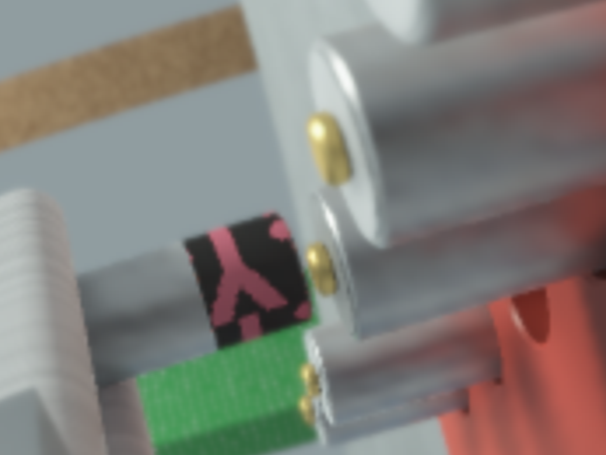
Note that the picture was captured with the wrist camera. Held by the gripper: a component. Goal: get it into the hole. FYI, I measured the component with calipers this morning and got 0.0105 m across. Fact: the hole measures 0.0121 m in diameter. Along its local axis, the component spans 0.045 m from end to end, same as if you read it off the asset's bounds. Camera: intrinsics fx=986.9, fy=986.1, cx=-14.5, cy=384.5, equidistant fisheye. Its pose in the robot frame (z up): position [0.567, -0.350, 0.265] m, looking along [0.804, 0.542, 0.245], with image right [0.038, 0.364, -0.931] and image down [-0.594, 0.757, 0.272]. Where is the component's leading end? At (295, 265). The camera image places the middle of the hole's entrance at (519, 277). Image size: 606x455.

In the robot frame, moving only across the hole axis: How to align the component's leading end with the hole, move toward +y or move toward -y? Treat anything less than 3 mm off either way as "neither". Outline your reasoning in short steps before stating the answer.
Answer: Move toward the bottom of the picture ≈ 6.5 mm, along [-0.57, 0.82, 0.00]
Move further from the camera ≈ -5.3 mm, along [0.82, 0.57, 0.00]
y: 6.5 × 0.82 + -5.3 × 0.57 = 2.3 mm
=> neither
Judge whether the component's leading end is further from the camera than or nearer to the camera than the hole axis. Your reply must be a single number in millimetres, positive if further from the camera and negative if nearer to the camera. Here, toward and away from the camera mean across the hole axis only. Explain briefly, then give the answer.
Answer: Tip at (295, 265), hole at (519, 277)
Gap along the axis ≈ 18.4 mm
Pushed straight in, it lands at (482, 210)
Its miss has a component of 16.6 px further from the camera
Scale that way ≈ 3.13 px/mm
Offset = 16.6 / 3.13 = 5.3 mm
=> 5.3
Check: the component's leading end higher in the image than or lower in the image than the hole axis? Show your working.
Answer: Tip at (295, 265), hole at (519, 277)
Gap along the axis ≈ 18.4 mm
Pushed straight in, it lands at (482, 210)
Its miss has a component of 74.2 px toward the top of the picture
Scale that way ≈ 11.37 px/mm
Offset = 74.2 / 11.37 = 6.5 mm
=> higher
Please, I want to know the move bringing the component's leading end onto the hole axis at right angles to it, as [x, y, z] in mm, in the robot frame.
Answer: [-8.1, 2.4, 0.0]
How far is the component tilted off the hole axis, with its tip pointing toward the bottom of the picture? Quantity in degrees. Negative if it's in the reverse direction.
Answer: -1
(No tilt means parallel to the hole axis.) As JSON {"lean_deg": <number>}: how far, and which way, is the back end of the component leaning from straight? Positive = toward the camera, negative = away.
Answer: {"lean_deg": 3}
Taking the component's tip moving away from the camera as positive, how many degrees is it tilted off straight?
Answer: 3°
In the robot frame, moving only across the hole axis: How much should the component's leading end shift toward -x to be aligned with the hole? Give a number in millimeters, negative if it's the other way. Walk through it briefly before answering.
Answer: Move toward the bottom of the picture ≈ 6.5 mm, along [-0.57, 0.82, 0.00]
Move further from the camera ≈ -5.3 mm, along [0.82, 0.57, 0.00]
x: 6.5 × -0.57 + -5.3 × 0.82 = -8.1 mm
=> 8.1
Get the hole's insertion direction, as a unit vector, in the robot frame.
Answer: [0.00, 0.00, -1.00]
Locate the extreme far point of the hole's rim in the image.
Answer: (500, 280)
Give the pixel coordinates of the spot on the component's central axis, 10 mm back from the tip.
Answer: (191, 298)
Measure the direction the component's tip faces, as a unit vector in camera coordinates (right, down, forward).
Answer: [0.93, -0.30, -0.19]
